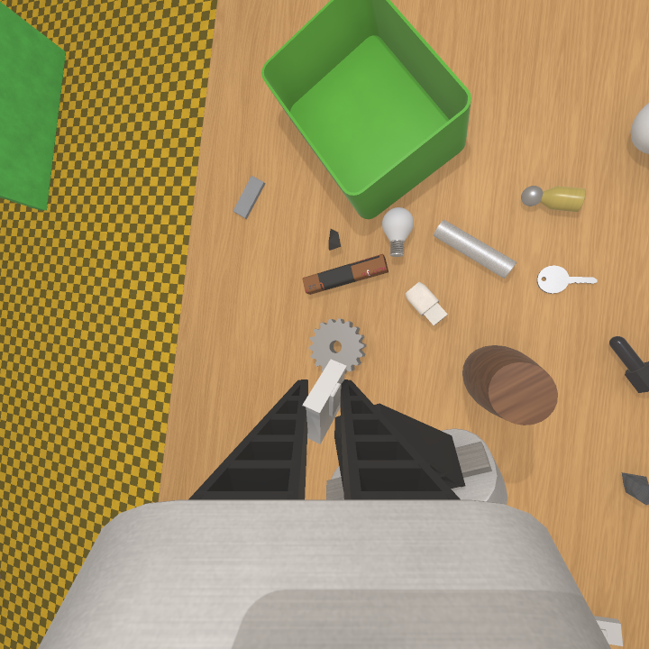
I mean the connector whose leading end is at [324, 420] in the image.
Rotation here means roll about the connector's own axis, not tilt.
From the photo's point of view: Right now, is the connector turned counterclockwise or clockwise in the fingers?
clockwise
